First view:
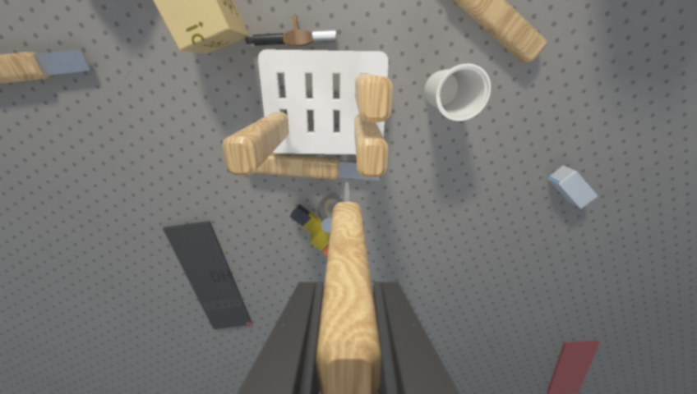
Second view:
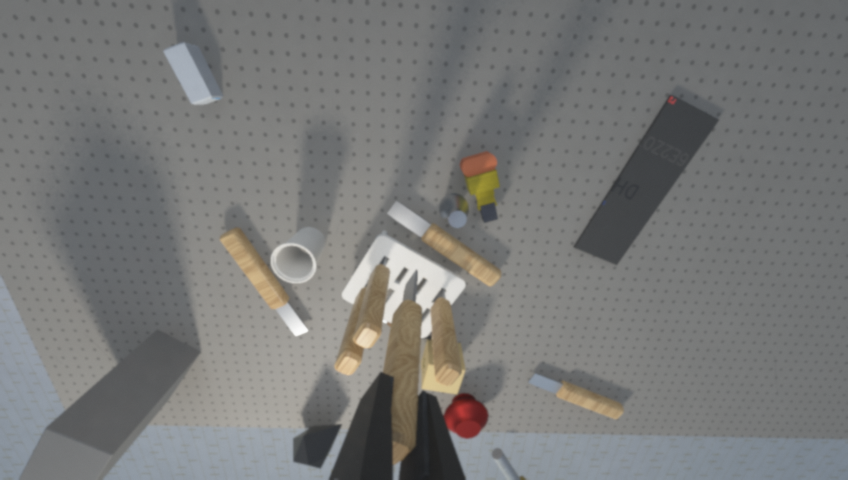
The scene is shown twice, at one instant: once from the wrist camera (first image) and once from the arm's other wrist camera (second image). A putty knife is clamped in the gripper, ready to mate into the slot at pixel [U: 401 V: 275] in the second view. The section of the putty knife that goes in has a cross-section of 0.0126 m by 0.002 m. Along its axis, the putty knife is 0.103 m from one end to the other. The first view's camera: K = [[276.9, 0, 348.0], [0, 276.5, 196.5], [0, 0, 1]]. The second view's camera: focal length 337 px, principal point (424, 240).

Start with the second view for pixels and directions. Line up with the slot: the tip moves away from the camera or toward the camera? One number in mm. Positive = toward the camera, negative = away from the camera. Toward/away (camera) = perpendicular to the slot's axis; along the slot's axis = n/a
-28.2
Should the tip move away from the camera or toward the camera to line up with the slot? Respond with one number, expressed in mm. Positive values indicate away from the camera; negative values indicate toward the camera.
28.2
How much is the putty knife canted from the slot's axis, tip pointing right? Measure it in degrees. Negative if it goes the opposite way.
3
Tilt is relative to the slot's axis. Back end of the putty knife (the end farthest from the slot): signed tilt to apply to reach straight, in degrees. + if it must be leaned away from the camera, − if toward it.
-4°
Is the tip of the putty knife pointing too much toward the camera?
Yes
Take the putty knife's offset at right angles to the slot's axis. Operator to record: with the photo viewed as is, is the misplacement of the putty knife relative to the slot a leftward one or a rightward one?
Rightward
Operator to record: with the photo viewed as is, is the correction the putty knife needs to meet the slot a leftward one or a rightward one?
Leftward
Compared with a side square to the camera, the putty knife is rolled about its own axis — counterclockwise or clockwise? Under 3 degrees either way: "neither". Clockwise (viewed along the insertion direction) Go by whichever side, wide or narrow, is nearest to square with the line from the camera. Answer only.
Clockwise
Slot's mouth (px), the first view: (336, 122)
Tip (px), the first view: (346, 193)
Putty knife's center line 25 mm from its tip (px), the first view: (347, 211)
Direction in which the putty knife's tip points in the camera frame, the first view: [-0.01, -0.34, 0.94]
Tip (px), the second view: (411, 276)
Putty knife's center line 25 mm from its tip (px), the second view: (408, 302)
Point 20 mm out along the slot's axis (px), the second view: (400, 289)
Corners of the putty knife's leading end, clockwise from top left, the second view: (416, 269), (417, 269), (407, 284), (405, 283)
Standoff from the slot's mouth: 52.5 mm
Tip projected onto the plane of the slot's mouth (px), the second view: (412, 242)
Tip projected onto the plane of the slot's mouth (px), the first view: (347, 163)
